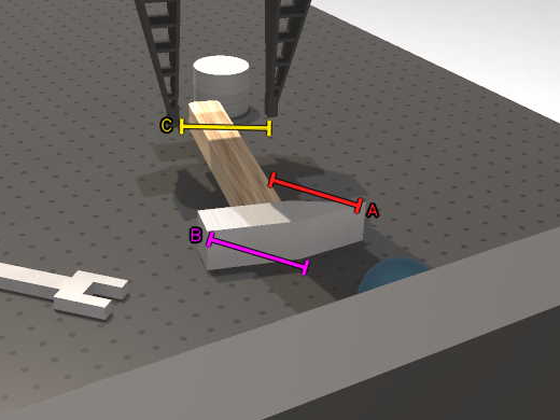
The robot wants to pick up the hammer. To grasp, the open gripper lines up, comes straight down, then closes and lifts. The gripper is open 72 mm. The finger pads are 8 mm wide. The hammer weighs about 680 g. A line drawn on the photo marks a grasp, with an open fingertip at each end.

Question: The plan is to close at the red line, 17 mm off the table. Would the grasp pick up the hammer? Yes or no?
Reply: No
